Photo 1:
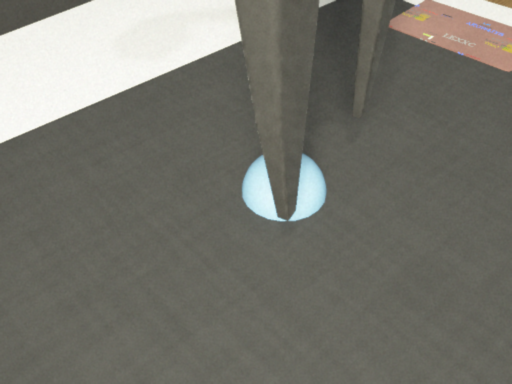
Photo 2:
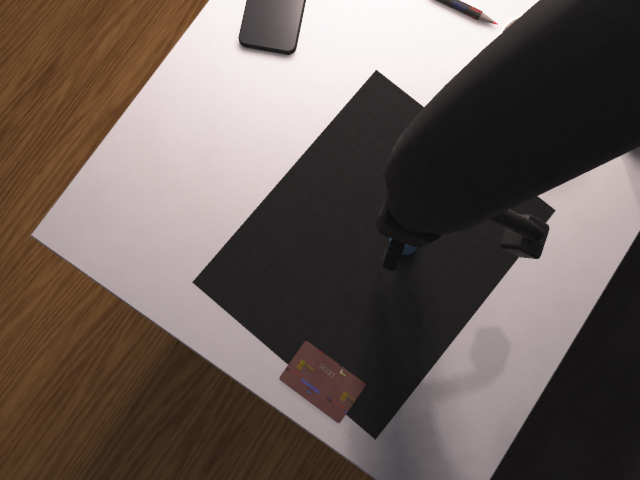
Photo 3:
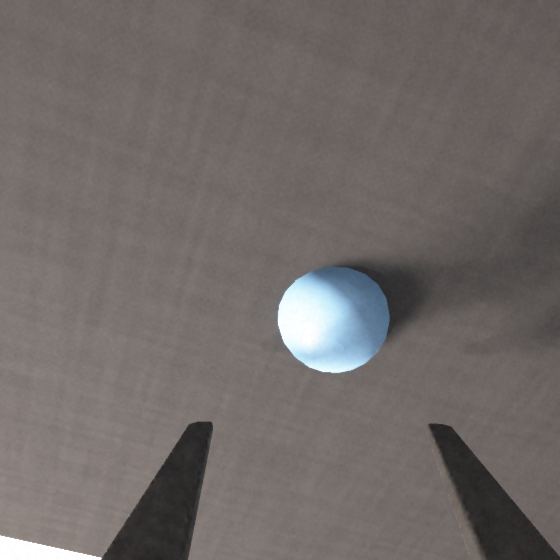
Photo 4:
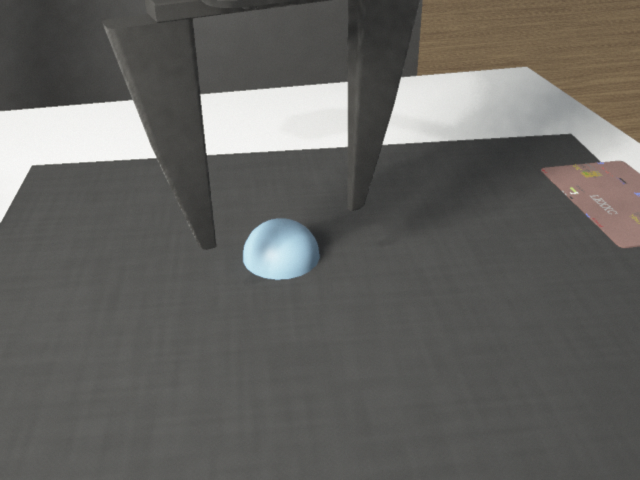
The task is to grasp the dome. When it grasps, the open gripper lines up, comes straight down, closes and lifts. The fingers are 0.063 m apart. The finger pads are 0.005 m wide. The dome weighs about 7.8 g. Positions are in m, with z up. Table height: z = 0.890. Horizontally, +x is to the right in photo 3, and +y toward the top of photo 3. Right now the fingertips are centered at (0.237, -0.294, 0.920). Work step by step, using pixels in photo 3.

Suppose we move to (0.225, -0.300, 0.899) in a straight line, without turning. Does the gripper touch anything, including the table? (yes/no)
Path of the gripper's tip: (319, 427) to (280, 394)
Height above the table: 0.030 m to 0.009 m
Nothing is in the way.
Answer: no
